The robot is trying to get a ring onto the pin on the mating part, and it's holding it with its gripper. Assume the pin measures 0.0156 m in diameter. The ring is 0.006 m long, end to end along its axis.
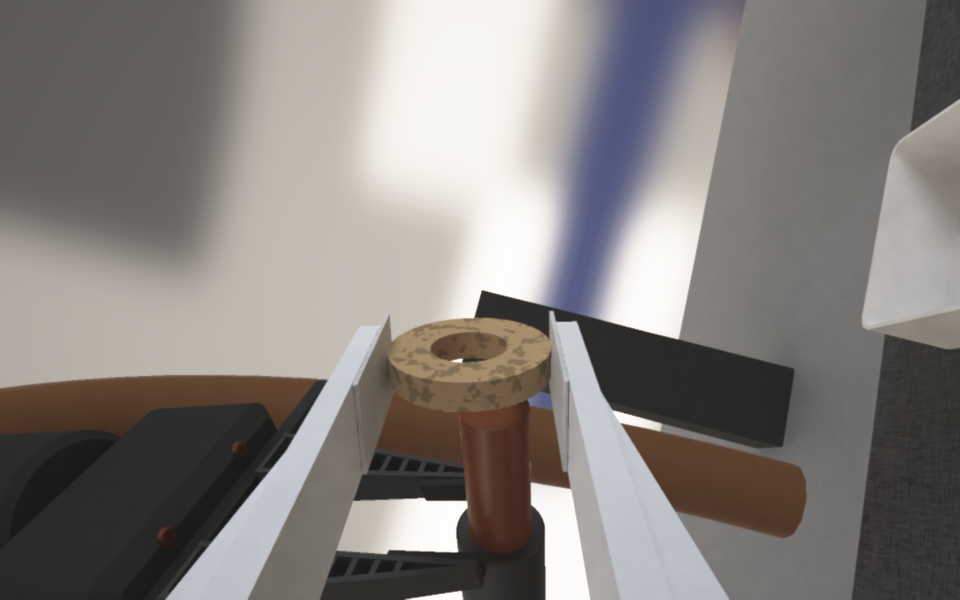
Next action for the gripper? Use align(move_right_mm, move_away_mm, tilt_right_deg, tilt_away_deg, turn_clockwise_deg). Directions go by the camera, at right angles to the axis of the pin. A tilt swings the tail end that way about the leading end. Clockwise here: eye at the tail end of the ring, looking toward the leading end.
align(4.7, -0.9, -1, -11, 0)
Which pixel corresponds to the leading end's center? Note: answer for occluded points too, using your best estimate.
(470, 373)
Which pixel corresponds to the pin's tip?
(494, 407)
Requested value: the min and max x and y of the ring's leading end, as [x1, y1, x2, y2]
[389, 342, 551, 412]
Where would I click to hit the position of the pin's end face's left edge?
(458, 409)
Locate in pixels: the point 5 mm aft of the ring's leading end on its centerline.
(469, 352)
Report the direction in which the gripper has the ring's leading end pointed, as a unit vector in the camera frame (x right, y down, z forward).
[0.03, 0.94, 0.33]
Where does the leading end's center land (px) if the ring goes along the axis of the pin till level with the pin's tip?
(472, 406)
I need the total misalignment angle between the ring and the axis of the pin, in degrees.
10.8
